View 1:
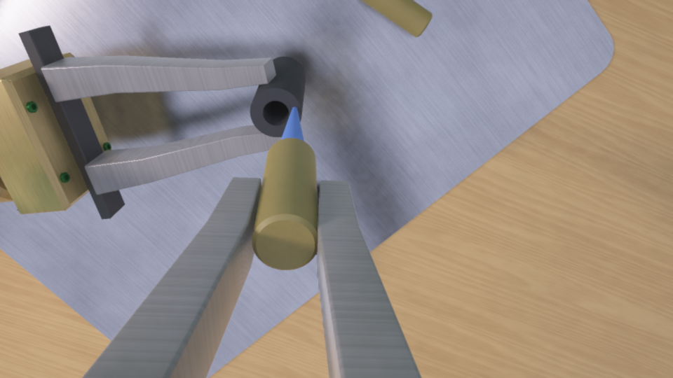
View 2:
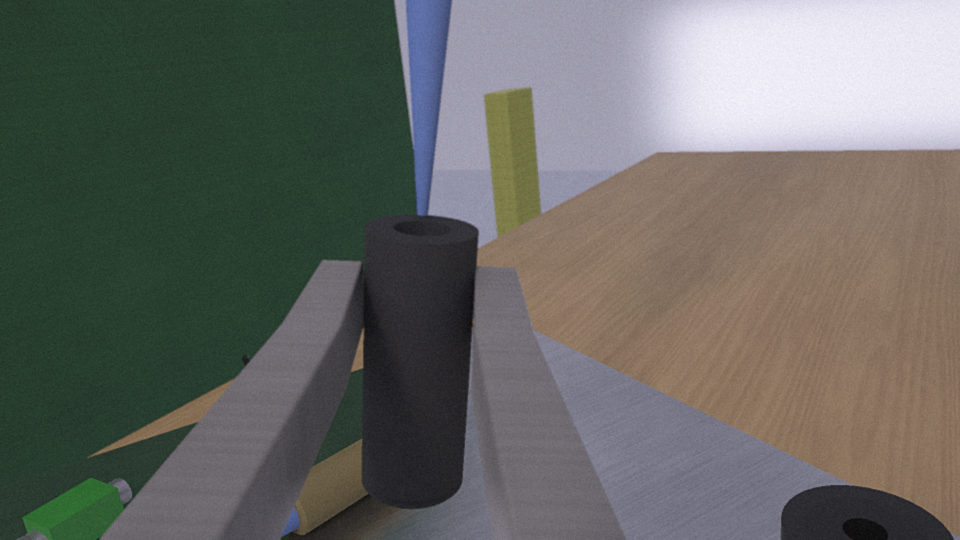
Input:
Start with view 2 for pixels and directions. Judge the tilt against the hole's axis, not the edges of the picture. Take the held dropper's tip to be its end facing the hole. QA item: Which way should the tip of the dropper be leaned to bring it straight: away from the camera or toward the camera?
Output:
The tip should be leaned 2° away from the camera.

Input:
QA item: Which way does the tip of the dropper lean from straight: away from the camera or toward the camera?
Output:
The tip leans 2° toward the camera.

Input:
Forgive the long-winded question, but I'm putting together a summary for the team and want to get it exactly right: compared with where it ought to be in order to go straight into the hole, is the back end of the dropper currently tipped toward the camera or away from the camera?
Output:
Away

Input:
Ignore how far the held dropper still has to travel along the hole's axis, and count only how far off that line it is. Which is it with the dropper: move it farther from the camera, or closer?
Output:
Move it closer to the camera, 8.0 mm.

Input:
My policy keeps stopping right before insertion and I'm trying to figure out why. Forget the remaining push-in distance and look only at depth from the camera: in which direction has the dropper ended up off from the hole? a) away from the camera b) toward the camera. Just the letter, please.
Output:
a
